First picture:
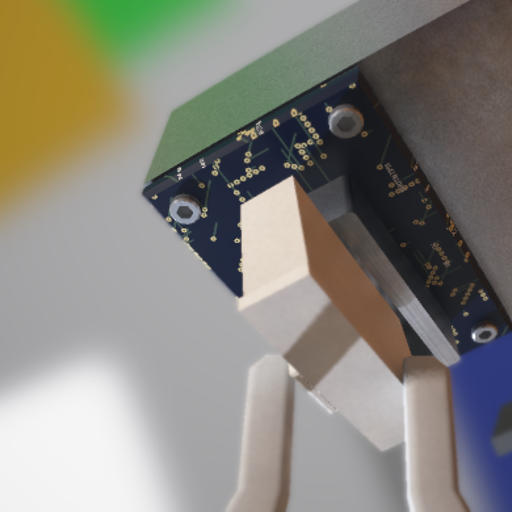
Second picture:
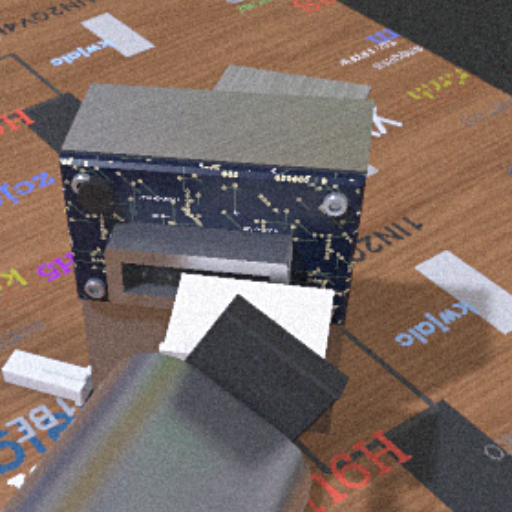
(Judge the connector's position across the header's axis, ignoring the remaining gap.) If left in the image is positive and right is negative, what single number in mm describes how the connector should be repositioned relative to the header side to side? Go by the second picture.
+13.9 mm
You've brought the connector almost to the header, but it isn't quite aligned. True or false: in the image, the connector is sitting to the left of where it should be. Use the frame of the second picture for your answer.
False
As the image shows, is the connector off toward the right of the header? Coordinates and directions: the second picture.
Yes
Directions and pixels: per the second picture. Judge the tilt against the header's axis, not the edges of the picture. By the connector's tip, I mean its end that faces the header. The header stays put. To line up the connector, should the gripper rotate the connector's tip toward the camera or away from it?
Rotate the tip 5.7° away from the camera.
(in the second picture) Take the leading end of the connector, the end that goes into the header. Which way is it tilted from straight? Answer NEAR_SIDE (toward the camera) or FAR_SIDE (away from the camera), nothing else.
NEAR_SIDE
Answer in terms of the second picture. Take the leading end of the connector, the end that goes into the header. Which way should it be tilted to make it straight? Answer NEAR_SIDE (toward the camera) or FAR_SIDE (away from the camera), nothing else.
FAR_SIDE
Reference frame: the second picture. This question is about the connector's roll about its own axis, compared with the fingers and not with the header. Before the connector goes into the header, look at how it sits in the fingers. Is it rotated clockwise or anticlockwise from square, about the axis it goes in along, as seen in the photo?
It's rotated anticlockwise from square.
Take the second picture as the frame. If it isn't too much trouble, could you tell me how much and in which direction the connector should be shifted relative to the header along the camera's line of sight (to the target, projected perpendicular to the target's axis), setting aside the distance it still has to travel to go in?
2.4 mm away from the camera
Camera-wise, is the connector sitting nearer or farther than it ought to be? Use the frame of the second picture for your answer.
nearer
